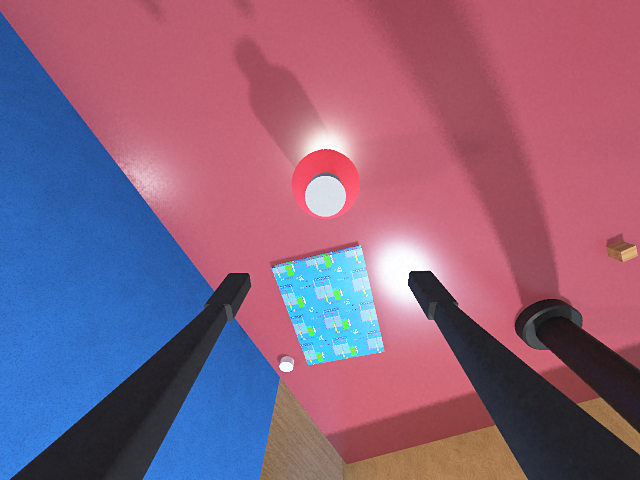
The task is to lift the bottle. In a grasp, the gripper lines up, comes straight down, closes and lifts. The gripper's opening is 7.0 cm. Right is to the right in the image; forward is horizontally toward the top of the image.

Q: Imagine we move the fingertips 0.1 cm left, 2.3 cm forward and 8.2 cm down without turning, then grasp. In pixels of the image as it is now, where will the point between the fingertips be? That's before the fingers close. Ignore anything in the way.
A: (326, 194)

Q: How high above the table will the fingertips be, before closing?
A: 15.8 cm

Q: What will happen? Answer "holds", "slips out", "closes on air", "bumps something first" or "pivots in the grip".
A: holds
